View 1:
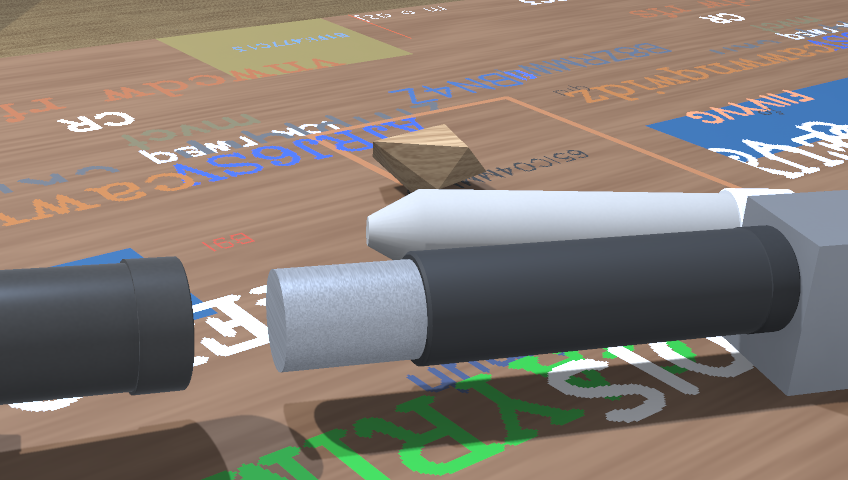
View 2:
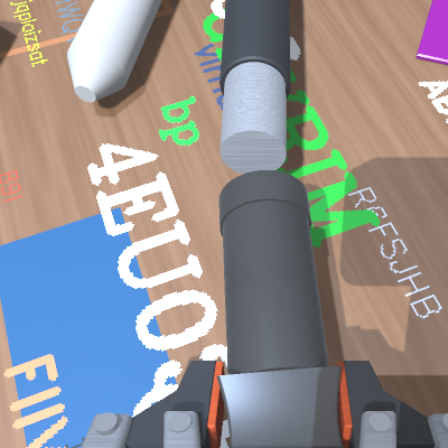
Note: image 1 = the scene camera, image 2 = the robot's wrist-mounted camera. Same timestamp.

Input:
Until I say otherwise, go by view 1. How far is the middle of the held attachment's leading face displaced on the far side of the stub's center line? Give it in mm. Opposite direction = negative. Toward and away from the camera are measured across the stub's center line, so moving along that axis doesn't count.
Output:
-4.7

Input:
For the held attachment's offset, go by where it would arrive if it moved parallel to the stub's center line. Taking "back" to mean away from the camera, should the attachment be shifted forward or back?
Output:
back

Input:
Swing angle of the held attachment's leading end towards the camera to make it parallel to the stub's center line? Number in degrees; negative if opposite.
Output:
+6

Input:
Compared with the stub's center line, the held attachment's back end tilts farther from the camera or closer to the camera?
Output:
closer

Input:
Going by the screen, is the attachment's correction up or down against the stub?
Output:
The correction is down on the screen.
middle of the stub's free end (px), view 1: [275, 320]
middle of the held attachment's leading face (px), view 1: [179, 322]
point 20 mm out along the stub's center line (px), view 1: [175, 329]
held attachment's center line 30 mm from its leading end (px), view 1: [16, 335]
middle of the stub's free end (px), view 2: [253, 154]
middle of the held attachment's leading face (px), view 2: [263, 199]
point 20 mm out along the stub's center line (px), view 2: [251, 207]
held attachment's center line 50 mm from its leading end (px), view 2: [277, 361]
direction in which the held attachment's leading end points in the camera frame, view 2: [-0.09, -0.88, 0.46]
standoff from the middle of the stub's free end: 19.6 mm
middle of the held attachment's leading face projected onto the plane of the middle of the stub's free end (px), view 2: [264, 147]
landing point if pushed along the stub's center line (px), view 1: [279, 314]

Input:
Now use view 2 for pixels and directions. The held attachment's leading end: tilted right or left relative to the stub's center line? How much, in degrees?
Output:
left, 5°

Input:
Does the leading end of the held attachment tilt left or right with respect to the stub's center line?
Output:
left

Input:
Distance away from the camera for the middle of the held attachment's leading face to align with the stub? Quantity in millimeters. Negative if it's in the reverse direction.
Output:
+3.5

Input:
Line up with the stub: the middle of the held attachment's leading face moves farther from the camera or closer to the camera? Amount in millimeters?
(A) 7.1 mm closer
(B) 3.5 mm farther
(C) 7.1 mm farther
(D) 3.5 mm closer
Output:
B
